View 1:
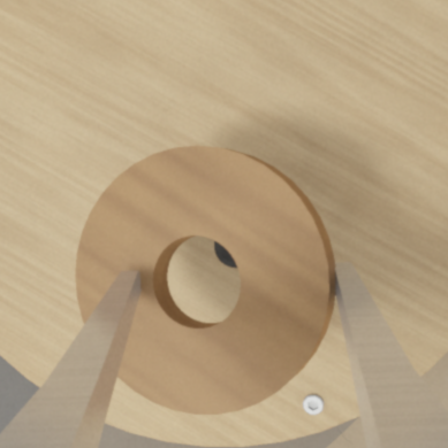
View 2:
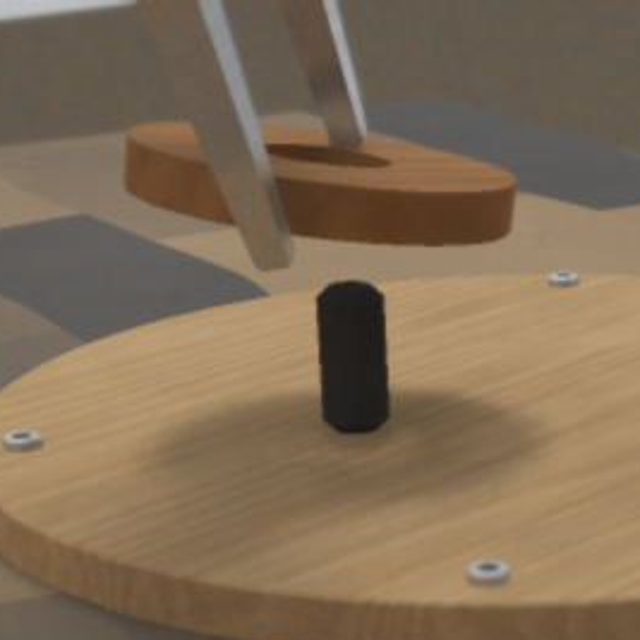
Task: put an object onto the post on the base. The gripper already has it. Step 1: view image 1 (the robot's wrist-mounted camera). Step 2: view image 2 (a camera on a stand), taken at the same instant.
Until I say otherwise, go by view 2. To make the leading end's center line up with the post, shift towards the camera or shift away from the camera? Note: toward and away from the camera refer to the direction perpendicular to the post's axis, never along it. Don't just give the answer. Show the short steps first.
View 2: leading end at (320, 207), post at (349, 286)
View 1: leading end at (209, 278), post at (233, 248)
Let g be the gap along the axis, d the offset away from view 2's camera, and s the offset to the right in view 2
s ≈ -3.4 mm
In view 2 it looks 10.7 mm out along the axis: 0.97 g + 0.24 d = 10.7
In view 1 it looks 7.6 mm out along the axis: 0.29 g + 0.87 d - 0.39 s = 7.6
Solving: g = 10.1 mm, d = 3.9 mm
Final answer: Towards
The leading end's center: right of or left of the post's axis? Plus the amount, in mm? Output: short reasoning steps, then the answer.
Leading end at (320, 207), post at (349, 286)
Gap along the axis ≈ 10.0 mm
Pushed straight on, it lands at (324, 280)
Its miss has a component of 25.1 px left
Scale that way ≈ 7.44 px/mm
Offset = 25.1 / 7.44 = 3.4 mm
Final answer: Left, 3.4 mm
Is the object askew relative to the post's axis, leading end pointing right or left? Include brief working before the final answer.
Leading end at (320, 207)
10 mm back along its center line: (327, 134)
If it were straight, that would be at (316, 134)
The difference has a component of 11.1 px right
At about 7.56 px/mm, that's 11.1 / 7.56 = 1.5 mm
Its tail end leans asin(1.5 / 10) = 9° that way, so its leading end points left
Final answer: Left
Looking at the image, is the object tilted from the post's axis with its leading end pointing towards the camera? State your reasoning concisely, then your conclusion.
If it were straight, the object would be seen about 78° from end-on
It's seen about 81° from end-on
Its tail end leans 81 - 78 = 3° away from the camera, so its leading end points towards the camera
Final answer: Yes
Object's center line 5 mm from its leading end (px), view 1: (200, 281)
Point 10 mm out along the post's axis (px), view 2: (345, 213)
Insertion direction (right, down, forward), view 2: [-0.01, 0.93, 0.36]
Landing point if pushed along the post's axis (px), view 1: (221, 267)
